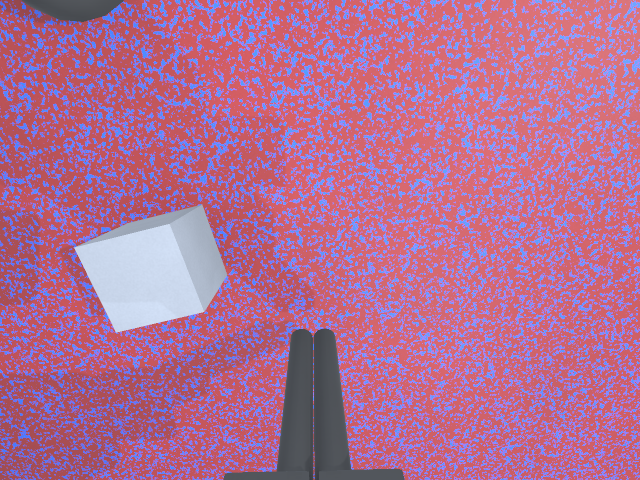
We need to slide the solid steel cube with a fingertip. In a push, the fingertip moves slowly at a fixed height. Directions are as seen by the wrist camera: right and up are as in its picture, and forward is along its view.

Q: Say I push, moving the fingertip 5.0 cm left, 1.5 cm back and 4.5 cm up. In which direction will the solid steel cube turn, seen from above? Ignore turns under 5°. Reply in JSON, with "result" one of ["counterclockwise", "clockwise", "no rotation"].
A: {"result": "counterclockwise"}
